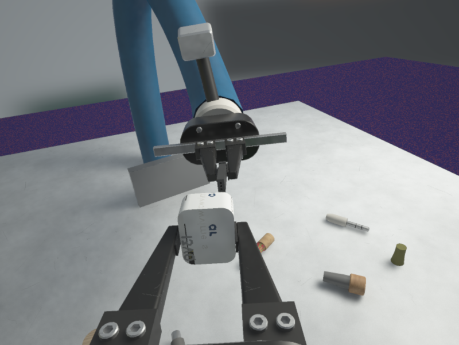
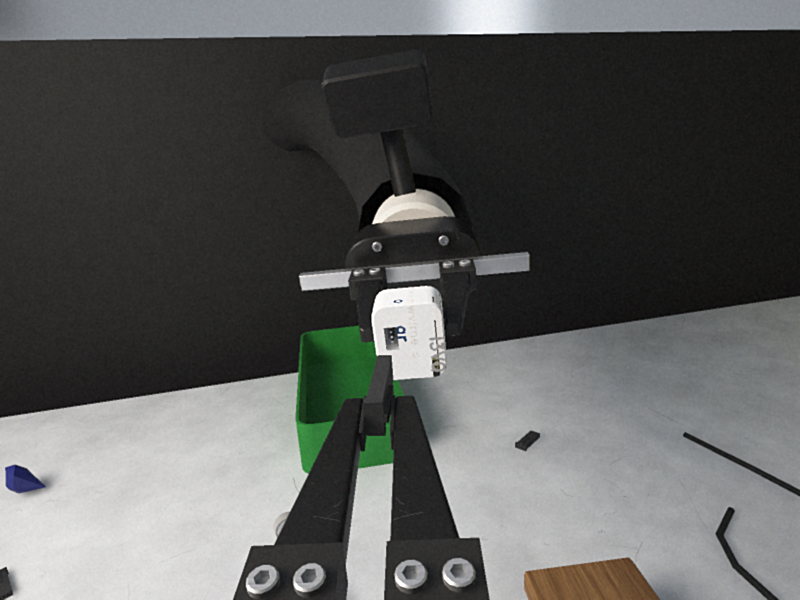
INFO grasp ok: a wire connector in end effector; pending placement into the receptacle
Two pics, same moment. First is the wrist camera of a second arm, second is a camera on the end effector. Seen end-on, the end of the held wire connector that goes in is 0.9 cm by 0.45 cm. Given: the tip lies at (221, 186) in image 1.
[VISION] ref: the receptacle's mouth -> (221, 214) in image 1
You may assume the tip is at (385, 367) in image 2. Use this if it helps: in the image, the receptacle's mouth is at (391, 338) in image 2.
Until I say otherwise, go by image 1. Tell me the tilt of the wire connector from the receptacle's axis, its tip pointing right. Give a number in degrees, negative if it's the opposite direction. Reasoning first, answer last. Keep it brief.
Tip at (221, 186)
20 mm back along its center line: (222, 172)
If it were straight, that would be at (221, 172)
The difference has a component of 1.3 px right
At about 1.51 px/mm, that's 1.3 / 1.51 = 0.9 mm
Its rear end leans asin(0.9 / 20) = 3° that way, so its tip points left
Answer: -3
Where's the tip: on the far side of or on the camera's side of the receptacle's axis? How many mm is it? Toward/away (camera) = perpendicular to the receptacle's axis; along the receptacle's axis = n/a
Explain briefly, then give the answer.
Image 1: tip at (221, 186), receptacle at (221, 214)
Image 2: tip at (385, 367), receptacle at (391, 338)
Let g be the gap along the axis, d the offset away from image 1's camera, and s the offset to the right in image 1
s ≈ -0.3 mm
In image 1 it looks 16.9 mm out along the axis: 0.52 g - 0.85 d = 16.9
In image 2 it looks 9.1 mm out along the axis: 0.45 g + 0.85 d + 0.26 s = 9.1
Solving: g = 26.9 mm, d = -3.4 mm
Answer: camera's side, 3.4 mm
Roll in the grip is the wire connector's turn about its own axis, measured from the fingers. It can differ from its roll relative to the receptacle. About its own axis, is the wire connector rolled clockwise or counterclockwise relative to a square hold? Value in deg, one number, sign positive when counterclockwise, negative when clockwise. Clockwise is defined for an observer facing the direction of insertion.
0
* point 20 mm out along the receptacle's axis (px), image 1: (221, 196)
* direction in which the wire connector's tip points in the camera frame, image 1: [-0.02, 0.40, -0.92]
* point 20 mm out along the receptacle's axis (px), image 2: (388, 366)
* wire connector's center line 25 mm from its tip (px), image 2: (375, 414)
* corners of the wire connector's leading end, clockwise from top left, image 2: (377, 354), (391, 354), (393, 379), (379, 379)
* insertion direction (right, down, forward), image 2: [0.04, -0.38, 0.92]
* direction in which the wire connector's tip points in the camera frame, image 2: [0.08, -0.38, 0.92]
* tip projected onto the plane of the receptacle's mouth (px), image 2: (390, 330)
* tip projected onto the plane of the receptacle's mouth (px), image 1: (220, 208)
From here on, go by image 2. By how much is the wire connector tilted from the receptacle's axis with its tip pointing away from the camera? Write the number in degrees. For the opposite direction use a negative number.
0
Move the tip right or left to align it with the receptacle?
right
